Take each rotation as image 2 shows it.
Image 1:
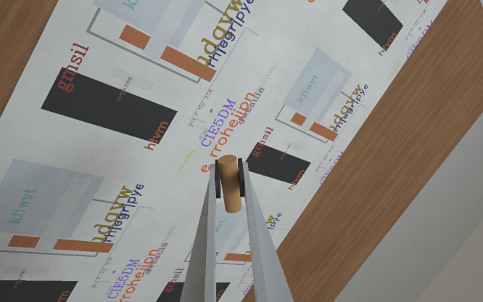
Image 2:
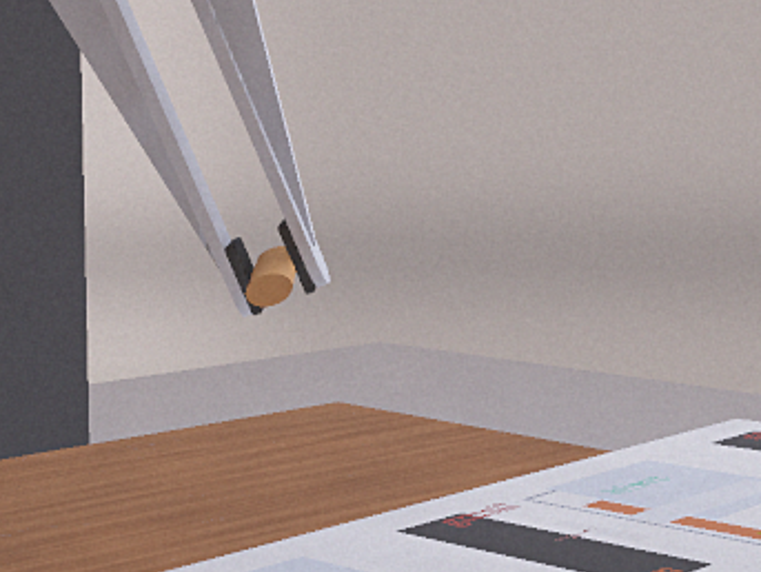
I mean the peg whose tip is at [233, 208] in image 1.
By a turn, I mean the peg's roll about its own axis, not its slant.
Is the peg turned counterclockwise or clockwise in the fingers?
clockwise
